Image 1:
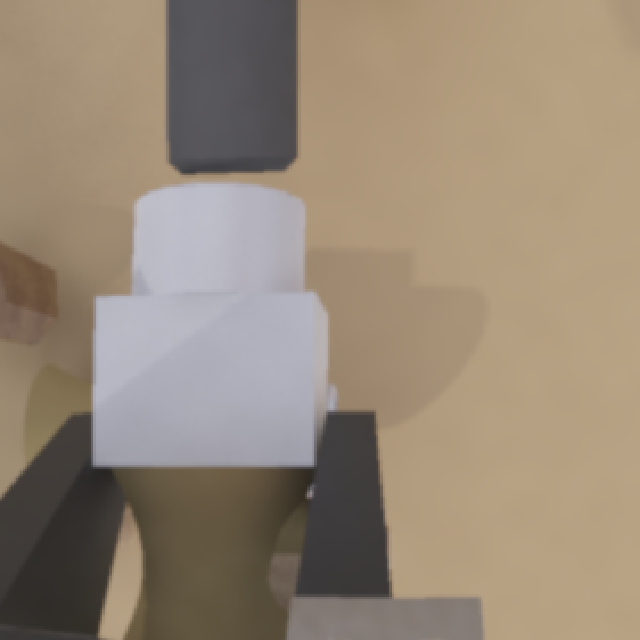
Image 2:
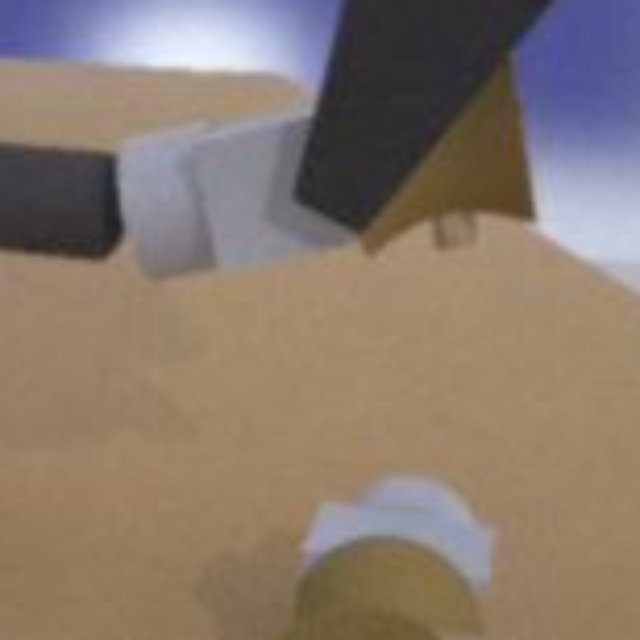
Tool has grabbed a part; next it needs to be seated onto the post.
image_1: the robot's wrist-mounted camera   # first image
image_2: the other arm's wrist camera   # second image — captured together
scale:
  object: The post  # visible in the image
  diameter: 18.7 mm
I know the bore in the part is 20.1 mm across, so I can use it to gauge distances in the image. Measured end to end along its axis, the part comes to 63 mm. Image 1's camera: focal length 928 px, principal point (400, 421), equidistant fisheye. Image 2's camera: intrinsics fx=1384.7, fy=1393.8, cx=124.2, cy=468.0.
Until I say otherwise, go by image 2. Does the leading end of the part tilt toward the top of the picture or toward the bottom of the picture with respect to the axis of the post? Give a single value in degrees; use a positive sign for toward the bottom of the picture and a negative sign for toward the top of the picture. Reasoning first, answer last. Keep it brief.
Leading end at (141, 211)
50 mm back along its center line: (438, 148)
If it were straight, that would be at (440, 240)
The difference has a component of 91.6 px toward the top of the picture
At about 6.42 px/mm, that's 91.6 / 6.42 = 14.3 mm
Its back end leans asin(14.3 / 50) = 17° that way, so its leading end points toward the bottom of the picture
Final answer: 17
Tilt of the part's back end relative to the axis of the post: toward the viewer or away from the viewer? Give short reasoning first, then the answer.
If it were straight, the part would be seen about 77° from end-on
It's seen about 74° from end-on
Its back end leans 77 - 74 = 3° toward the viewer, so its leading end points away from the viewer
Final answer: toward
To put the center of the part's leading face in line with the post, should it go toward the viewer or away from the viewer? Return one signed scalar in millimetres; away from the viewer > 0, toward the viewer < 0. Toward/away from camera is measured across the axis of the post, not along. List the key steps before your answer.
Image 2: leading end at (141, 211), post at (118, 208)
Image 1: leading end at (220, 205), post at (233, 173)
Let g be the gap along the axis, d the offset away from image 2's camera, and s the offset downward in image 2
s ≈ 0.1 mm
In image 2 it looks 4.0 mm out along the axis: 0.97 g + 0.25 d = 4.0
In image 1 it looks -1.9 mm across the axis (right is positive): 1.0 d = -1.9
Solving: g = 4.6 mm, d = -1.9 mm
Final answer: 1.9
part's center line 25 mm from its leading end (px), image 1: (216, 381)
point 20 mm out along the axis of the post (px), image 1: (236, 312)
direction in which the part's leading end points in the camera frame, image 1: [0.00, -1.00, 0.03]
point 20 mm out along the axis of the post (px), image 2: (232, 219)
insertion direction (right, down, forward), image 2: [-0.97, -0.13, 0.22]
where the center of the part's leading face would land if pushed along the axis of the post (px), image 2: (115, 209)
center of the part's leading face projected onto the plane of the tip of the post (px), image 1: (219, 173)
